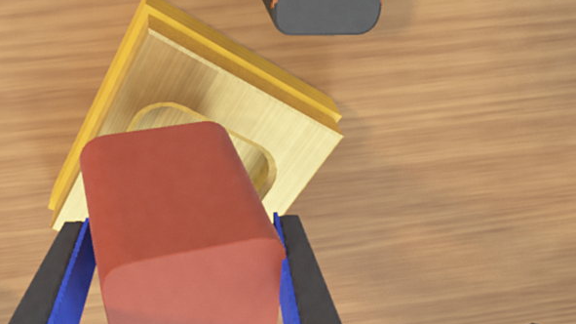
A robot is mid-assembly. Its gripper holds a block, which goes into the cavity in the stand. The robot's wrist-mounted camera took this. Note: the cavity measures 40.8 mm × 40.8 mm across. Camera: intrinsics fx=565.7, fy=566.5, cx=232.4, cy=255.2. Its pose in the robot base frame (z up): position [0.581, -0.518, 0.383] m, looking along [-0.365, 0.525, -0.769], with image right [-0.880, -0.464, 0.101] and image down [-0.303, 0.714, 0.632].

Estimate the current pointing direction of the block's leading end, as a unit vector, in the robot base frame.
[0.21, -0.02, -0.98]

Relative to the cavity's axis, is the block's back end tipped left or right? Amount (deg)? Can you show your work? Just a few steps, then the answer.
Leading end at (159, 188)
30 mm back along its center line: (185, 272)
If it were straight, that would be at (160, 263)
The difference has a component of 25.2 px right
At about 4.59 px/mm, that's 25.2 / 4.59 = 5.5 mm
Its back end leans asin(5.5 / 30) = 11° that way, so its leading end points left
Answer: 11 degrees right

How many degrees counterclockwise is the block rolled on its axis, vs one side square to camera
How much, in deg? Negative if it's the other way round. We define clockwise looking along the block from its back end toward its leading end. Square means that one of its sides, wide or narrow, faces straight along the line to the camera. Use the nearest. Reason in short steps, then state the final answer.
Across its leading end, its midline runs from (87, 200) to (228, 177)
Square to the camera, that would run from (90, 209) to (227, 168)
So it's rolled about 9° clockwise
Answer: -9

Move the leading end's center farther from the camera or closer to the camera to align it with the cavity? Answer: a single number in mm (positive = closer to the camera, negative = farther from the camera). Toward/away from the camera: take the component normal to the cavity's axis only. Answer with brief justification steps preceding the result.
Leading end at (159, 188), cavity at (184, 189)
Gap along the axis ≈ 14.3 mm
Pushed straight in, it lands at (159, 160)
Its miss has a component of 29.3 px closer to the camera
Scale that way ≈ 3.07 px/mm
Offset = 29.3 / 3.07 = 9.5 mm
Answer: -9.5

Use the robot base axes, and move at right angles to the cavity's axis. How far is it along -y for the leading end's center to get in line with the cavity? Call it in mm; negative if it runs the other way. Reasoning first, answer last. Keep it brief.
Move right ≈ 6.7 mm, along [-0.90, -0.43, 0.00]
Move farther from the camera ≈ 9.6 mm, along [-0.43, 0.90, 0.00]
y: 6.7 × -0.43 + 9.6 × 0.9 = 5.8 mm
Answer: -5.8

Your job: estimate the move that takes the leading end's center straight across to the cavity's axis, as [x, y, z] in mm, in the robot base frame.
[-10.1, 5.7, 0.0]

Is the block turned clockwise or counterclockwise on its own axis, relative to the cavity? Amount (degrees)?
31 degrees counterclockwise

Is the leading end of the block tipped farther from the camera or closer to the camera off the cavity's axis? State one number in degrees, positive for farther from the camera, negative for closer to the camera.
-6

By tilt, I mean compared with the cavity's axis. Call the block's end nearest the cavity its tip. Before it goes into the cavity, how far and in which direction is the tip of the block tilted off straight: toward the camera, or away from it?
6° toward the camera

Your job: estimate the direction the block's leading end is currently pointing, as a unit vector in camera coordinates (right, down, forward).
[-0.28, -0.69, 0.66]
